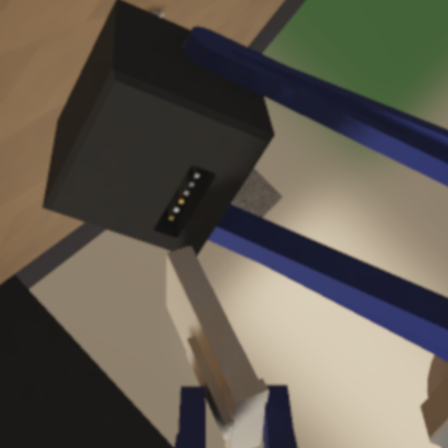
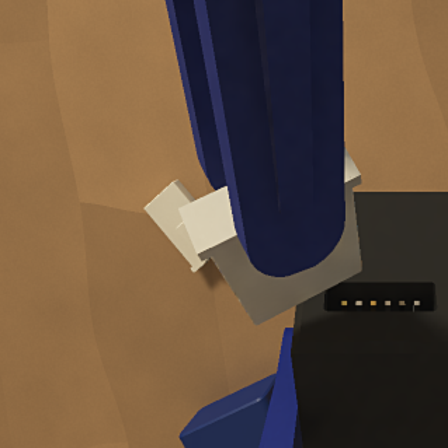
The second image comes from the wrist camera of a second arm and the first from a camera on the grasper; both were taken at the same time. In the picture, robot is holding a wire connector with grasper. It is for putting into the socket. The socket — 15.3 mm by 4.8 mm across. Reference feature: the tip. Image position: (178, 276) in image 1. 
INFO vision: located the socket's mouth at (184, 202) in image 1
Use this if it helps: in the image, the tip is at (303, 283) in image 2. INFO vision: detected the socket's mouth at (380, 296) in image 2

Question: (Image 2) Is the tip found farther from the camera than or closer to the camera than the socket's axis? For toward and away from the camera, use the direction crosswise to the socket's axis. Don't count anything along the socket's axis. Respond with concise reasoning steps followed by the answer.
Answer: Image 2: tip at (303, 283), socket at (380, 296)
Image 1: tip at (178, 276), socket at (184, 202)
Let g be the gap along the axis, d the offset away from image 2's camera, and s the offset to the right in image 2
s ≈ -10.1 mm
In image 2 it looks 1.7 mm out along the axis: 0.61 g + 0.79 d + 0.06 s = 1.7
In image 1 it looks 12.3 mm out along the axis: 0.61 g - 0.34 d - 0.72 s = 12.3
Solving: g = 6.9 mm, d = -2.4 mm
Final answer: Closer
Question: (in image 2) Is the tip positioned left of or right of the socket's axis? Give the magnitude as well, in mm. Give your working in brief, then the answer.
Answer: Tip at (303, 283), socket at (380, 296)
Gap along the axis ≈ 7.0 mm
Pushed straight in, it lands at (306, 316)
Its miss has a component of 74.9 px left
Scale that way ≈ 7.42 px/mm
Offset = 74.9 / 7.42 = 10.1 mm
Final answer: Left, 10.1 mm
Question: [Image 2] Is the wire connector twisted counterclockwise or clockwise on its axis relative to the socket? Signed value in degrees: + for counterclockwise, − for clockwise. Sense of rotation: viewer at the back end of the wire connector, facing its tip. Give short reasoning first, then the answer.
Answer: Across its tip, its midline runs from (248, 311) to (355, 256)
Matched to the socket, that would run from (244, 283) to (361, 282)
So it's rolled about 28° counterclockwise
Final answer: 28
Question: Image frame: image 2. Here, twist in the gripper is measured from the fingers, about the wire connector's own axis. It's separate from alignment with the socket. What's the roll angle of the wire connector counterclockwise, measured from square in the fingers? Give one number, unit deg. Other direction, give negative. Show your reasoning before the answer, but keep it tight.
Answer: Across its tip, its midline runs from (248, 311) to (355, 256)
Square in the fingers, that would run from (249, 313) to (354, 253)
So it's rolled about 3° clockwise
Final answer: -3
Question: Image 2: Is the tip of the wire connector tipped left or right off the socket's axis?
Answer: Right
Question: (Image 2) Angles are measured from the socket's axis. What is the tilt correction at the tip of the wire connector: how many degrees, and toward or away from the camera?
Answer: 21° toward the camera
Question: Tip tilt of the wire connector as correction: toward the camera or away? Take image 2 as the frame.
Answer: As correction, the tip should be tilted 21° toward the camera.
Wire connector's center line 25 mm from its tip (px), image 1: (238, 404)
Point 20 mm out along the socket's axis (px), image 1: (191, 284)
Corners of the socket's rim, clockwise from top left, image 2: (325, 282), (435, 282), (437, 311), (323, 311)
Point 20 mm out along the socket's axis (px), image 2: (380, 192)
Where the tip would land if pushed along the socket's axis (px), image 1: (176, 248)
